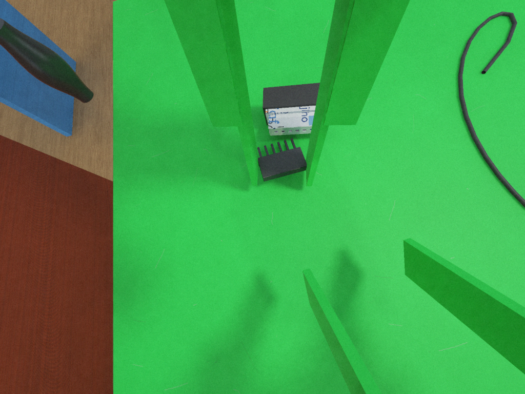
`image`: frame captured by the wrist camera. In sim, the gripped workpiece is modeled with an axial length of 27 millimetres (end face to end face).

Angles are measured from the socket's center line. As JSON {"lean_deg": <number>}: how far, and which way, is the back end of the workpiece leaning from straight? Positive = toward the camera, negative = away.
{"lean_deg": 7}
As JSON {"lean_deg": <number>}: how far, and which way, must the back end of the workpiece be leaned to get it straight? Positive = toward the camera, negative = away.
{"lean_deg": -7}
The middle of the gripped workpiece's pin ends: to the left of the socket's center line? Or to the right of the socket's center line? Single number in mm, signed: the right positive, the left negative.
-13.6
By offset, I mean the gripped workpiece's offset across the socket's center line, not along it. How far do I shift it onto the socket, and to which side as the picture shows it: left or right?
13.6 mm to the right
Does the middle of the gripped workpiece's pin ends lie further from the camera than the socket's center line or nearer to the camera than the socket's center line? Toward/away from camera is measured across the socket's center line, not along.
Further
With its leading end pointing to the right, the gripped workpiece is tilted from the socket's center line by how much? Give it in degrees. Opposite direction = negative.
-17
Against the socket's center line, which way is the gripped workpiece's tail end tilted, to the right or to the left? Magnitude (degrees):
Right, 17 deg
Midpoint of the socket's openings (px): (293,130)
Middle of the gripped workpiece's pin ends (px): (274,143)
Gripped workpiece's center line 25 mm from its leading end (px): (284,171)
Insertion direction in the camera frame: [0.03, -0.97, 0.25]
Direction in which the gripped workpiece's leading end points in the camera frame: [-0.25, -0.89, 0.39]
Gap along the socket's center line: 7.2 mm
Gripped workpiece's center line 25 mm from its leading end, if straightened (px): (274,175)
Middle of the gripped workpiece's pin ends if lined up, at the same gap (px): (293,140)
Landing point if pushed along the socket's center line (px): (275,134)
